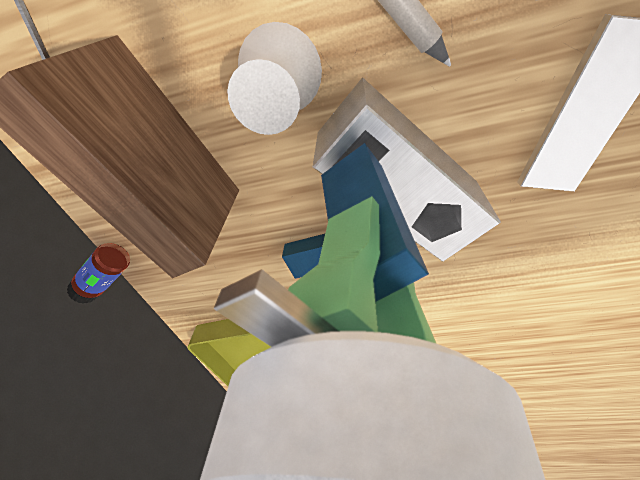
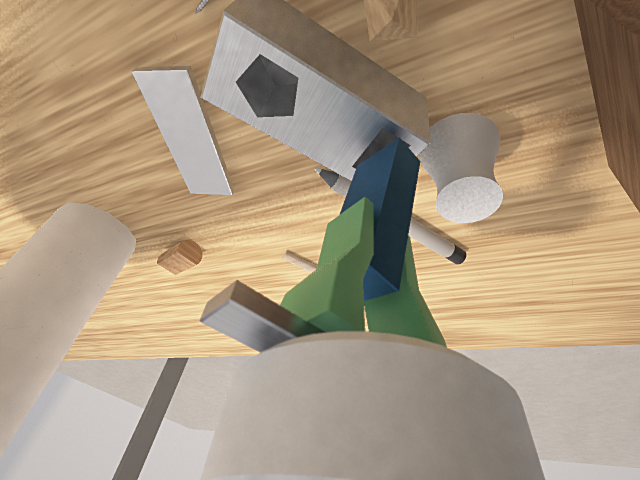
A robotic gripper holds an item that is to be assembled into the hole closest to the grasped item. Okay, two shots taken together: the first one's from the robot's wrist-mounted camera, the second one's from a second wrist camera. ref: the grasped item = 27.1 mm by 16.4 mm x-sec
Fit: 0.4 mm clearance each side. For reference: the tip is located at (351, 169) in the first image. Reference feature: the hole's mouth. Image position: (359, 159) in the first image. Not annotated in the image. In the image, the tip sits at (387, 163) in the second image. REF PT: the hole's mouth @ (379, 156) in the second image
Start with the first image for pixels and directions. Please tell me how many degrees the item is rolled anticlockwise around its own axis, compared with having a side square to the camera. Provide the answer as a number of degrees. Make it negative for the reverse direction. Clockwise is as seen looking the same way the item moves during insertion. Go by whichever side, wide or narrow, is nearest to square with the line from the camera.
+20
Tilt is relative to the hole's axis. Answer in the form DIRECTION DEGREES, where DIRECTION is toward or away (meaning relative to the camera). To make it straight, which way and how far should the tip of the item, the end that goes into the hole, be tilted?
away 2
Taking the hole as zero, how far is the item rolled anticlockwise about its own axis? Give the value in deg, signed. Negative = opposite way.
-14
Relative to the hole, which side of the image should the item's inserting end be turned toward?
Right
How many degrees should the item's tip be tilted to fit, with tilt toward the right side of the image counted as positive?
7°
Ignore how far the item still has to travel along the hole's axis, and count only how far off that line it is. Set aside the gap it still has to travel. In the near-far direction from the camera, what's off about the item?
It's too far from the camera.
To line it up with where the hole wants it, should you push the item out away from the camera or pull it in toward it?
Pull in
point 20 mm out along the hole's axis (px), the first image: (360, 178)
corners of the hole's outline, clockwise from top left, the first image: (365, 129), (389, 150), (353, 186), (330, 168)
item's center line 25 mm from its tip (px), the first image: (359, 196)
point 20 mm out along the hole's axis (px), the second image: (378, 180)
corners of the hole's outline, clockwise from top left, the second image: (382, 127), (410, 145), (377, 181), (351, 166)
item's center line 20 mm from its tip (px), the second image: (381, 188)
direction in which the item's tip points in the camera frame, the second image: [0.28, -0.72, 0.63]
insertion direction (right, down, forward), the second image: [0.16, -0.74, 0.65]
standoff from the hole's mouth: 8.5 mm
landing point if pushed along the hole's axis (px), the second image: (388, 153)
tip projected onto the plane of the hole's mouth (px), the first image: (351, 162)
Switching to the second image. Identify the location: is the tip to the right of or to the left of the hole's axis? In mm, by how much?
4.1 mm right
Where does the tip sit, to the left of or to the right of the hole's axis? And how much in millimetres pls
4.1 mm right
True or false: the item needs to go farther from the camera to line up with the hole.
True
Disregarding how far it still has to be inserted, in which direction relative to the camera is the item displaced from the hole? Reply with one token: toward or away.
toward
